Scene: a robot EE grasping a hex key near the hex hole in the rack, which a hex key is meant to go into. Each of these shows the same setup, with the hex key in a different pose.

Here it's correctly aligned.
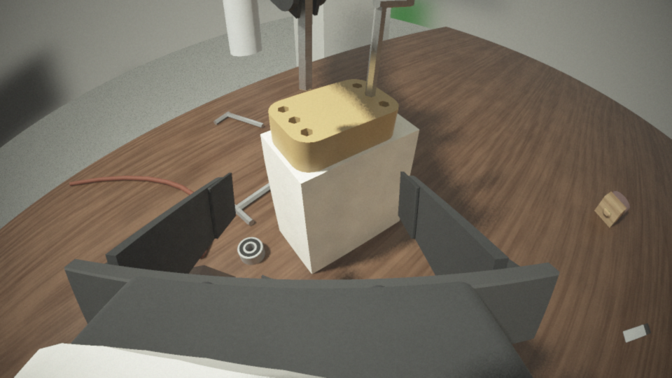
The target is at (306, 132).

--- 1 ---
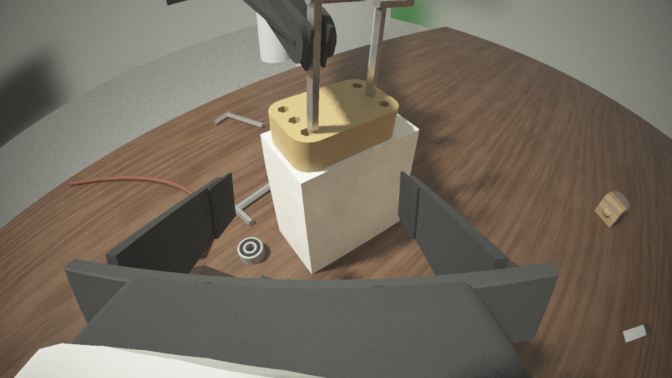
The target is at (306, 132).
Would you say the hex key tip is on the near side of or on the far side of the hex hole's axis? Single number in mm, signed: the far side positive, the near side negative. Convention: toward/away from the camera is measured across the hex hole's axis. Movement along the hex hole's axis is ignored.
2

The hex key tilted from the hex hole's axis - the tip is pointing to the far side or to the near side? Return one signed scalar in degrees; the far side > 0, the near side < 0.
1

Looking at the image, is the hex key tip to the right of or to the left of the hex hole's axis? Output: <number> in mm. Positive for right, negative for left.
3
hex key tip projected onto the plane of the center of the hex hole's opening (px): (312, 130)
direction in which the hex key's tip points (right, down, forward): [-0.06, 0.65, 0.76]

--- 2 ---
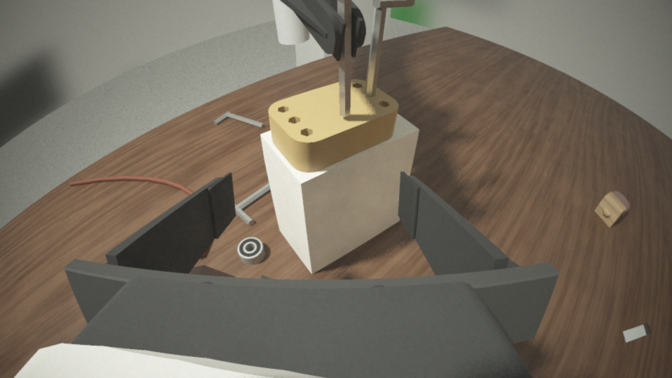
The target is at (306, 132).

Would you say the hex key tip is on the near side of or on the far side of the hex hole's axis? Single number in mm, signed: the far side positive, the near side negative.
15

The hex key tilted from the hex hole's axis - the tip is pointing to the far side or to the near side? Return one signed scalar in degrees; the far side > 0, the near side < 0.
4

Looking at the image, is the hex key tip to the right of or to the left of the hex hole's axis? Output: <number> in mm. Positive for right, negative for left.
21
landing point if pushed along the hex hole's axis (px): (344, 118)
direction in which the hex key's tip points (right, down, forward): [0.02, 0.61, 0.79]

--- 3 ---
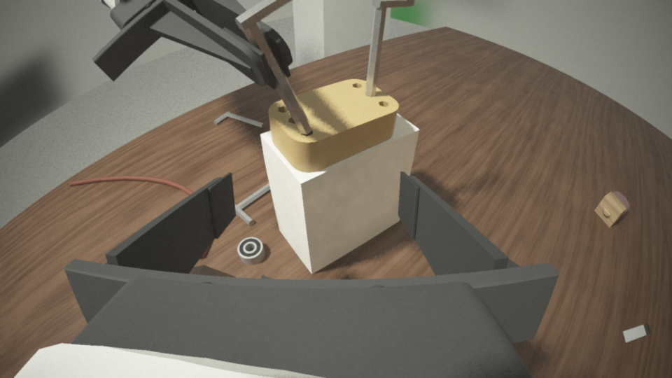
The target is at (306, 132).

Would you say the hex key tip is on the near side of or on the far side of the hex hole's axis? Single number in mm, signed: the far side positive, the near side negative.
0

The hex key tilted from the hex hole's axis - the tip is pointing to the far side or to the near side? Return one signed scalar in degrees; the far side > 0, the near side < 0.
12

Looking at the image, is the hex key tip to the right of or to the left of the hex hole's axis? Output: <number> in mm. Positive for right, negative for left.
0
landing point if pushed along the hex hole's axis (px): (306, 131)
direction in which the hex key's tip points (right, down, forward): [0.26, 0.47, 0.85]

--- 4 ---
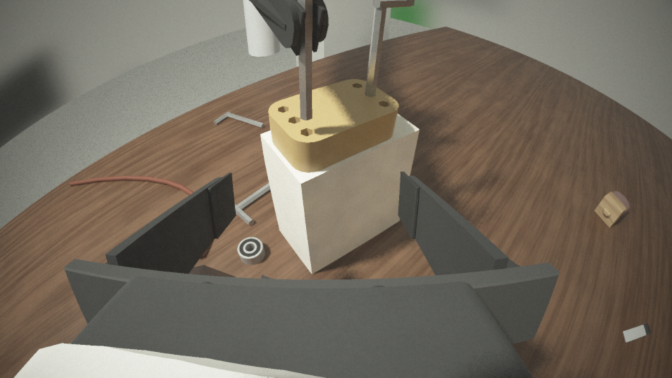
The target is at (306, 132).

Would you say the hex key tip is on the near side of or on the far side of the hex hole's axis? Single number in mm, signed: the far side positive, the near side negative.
0

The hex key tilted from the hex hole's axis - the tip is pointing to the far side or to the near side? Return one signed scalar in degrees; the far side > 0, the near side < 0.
0

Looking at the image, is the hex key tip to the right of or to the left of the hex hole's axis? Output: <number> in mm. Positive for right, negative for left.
0
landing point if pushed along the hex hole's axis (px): (306, 132)
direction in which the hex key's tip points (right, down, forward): [-0.04, 0.67, 0.74]

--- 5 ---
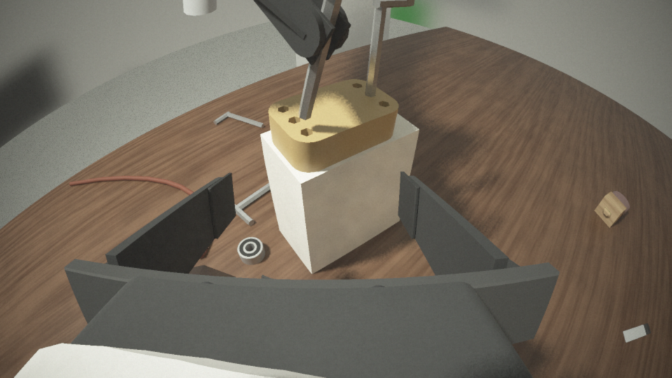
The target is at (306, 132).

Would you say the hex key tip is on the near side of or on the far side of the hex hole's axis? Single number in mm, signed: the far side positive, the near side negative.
3

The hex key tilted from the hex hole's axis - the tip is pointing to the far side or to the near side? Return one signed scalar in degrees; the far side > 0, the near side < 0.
11

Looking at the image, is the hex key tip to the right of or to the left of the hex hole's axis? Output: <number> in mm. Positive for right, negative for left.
-1
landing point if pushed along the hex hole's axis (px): (304, 129)
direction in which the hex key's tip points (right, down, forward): [-0.23, 0.51, 0.83]

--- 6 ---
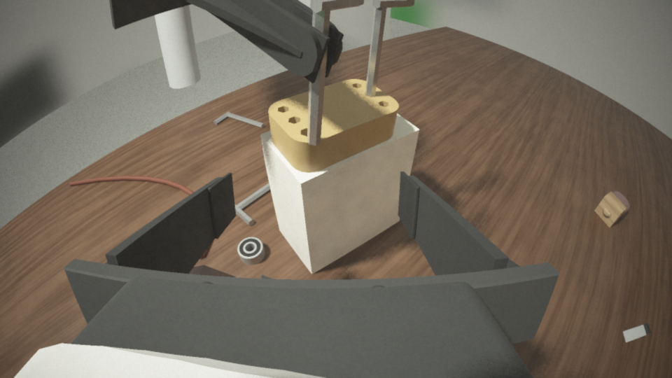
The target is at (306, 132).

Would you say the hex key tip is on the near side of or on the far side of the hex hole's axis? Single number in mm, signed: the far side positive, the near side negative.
-9

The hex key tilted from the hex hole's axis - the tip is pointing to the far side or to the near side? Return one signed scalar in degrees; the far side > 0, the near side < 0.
-2

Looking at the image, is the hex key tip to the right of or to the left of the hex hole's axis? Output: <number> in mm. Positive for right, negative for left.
4
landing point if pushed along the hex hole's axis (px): (313, 142)
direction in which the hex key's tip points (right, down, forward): [-0.08, 0.69, 0.72]
